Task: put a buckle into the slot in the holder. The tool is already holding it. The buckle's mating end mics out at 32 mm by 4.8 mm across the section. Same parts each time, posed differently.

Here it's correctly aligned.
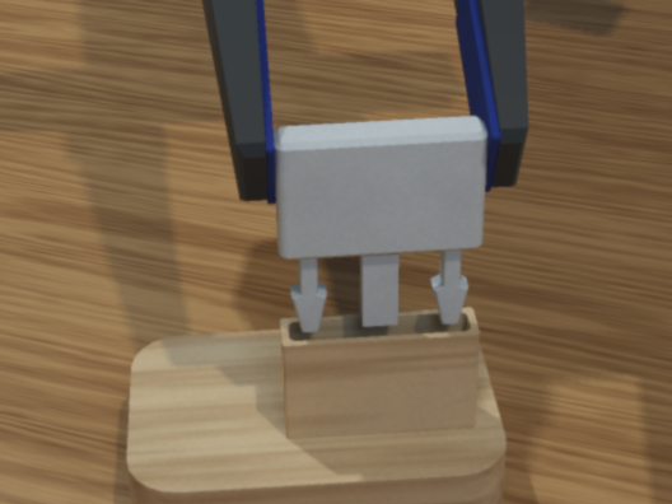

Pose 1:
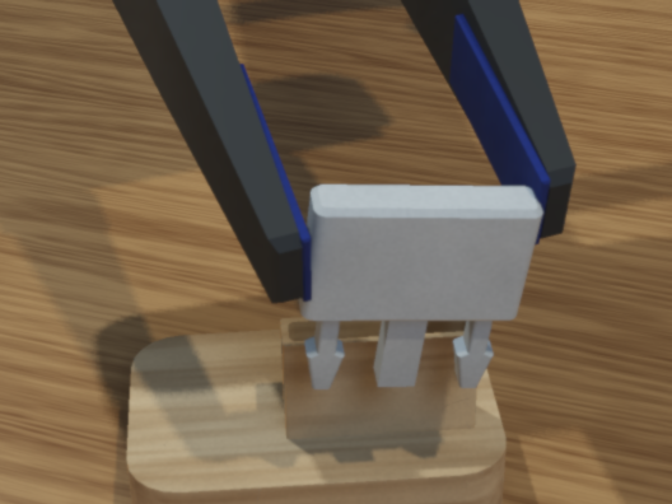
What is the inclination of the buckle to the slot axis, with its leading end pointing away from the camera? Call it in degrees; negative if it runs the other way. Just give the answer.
7

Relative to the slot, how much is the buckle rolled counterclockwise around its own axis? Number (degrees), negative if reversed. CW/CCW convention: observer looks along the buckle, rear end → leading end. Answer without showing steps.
3

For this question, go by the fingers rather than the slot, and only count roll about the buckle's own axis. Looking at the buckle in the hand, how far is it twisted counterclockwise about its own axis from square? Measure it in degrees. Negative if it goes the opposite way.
-10

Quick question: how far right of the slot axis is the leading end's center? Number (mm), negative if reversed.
3

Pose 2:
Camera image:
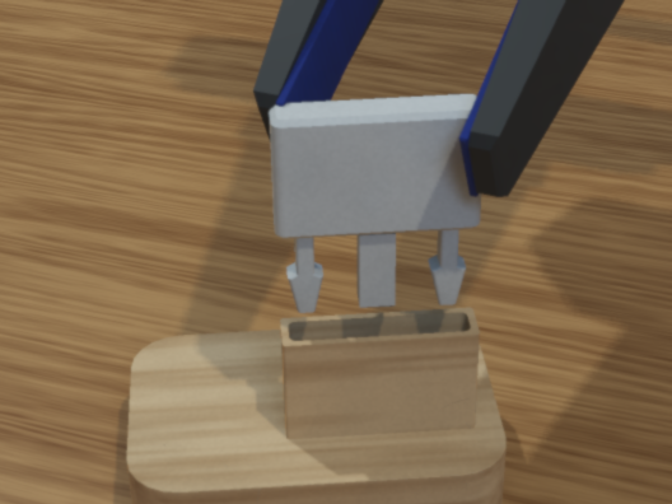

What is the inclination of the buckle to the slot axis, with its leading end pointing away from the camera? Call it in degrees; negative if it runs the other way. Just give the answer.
0

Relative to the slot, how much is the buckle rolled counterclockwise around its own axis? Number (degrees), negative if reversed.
0

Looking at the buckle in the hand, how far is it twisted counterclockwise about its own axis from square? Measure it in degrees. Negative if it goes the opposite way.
29

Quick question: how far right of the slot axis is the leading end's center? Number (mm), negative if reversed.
-1

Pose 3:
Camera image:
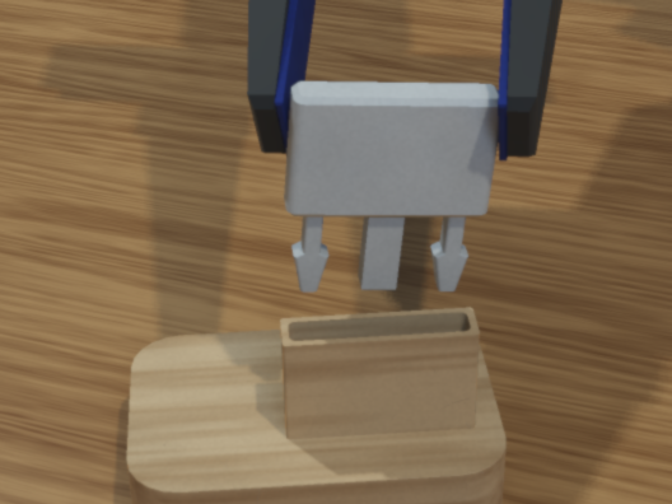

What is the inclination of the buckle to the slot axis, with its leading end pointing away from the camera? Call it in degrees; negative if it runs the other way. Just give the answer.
-1

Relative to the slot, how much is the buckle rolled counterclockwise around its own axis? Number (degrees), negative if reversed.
2

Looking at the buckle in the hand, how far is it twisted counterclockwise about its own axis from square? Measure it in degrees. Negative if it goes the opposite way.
15

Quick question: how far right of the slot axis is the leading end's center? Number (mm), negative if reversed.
0
